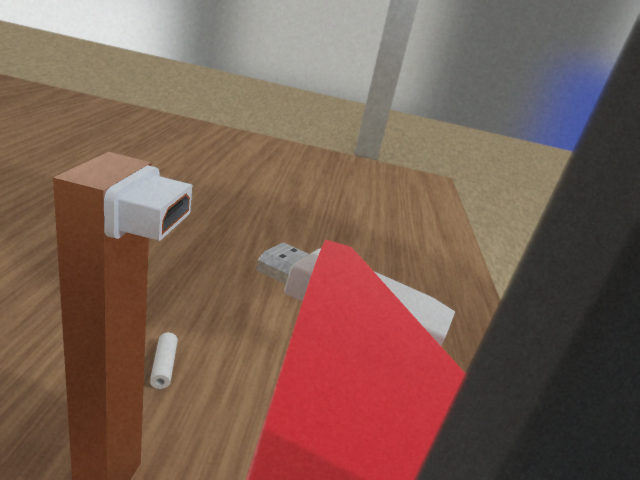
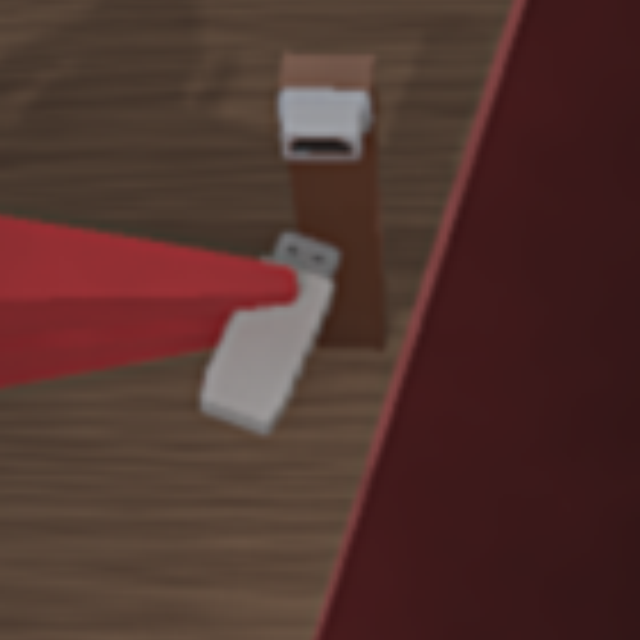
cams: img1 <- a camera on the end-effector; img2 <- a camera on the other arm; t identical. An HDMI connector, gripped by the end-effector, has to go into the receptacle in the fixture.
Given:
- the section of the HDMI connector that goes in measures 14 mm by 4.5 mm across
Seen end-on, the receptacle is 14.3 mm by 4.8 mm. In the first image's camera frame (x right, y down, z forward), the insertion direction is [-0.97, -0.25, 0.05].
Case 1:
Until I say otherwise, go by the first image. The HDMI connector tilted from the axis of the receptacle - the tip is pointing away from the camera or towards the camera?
away
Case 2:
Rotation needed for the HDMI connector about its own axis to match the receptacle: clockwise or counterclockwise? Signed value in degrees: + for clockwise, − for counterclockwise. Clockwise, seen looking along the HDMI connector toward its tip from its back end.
-8
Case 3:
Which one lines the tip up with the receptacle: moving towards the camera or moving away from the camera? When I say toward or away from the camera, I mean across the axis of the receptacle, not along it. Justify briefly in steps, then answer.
The first image: tip at (271,254), receptacle at (176,211)
The second image: tip at (311,244), receptacle at (320,146)
Let g be the gap along the axis, d the offset away from the first image's camera, and s the offset downward in the first image
s ≈ 4.5 mm
In the first image it looks 24.3 mm out along the axis: 0.94 g + 0.35 d - 0.01 s = 24.3
In the second image it looks 0.8 mm across the axis (right is positive): 0.94 d - 0.34 s = 0.8
Solving: g = 25.0 mm, d = 2.5 mm
So: towards
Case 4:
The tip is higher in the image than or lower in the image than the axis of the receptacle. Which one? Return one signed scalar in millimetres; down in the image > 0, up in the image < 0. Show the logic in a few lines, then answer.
Tip at (271,254), receptacle at (176,211)
Gap along the axis ≈ 25.1 mm
Pushed straight in, it lands at (175,229)
Its miss has a component of 18.0 px down in the image
Scale that way ≈ 4.01 px/mm
Offset = 18.0 / 4.01 = 4.5 mm
So: +4.5
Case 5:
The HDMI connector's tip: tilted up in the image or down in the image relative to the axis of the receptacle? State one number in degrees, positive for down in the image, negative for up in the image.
-9
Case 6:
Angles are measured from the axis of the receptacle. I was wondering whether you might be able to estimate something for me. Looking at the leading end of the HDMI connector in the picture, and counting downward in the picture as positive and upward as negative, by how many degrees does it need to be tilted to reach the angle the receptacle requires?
+9°
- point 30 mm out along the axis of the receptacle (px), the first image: (293,241)
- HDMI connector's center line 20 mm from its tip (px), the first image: (342,287)
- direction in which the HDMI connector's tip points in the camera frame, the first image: [-0.88, -0.39, 0.27]
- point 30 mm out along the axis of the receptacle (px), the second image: (307,248)
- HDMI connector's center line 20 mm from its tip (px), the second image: (279,316)
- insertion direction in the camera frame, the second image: [0.05, -0.84, 0.54]
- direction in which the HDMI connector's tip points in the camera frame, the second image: [0.31, -0.82, 0.48]
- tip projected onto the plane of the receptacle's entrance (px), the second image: (322,160)
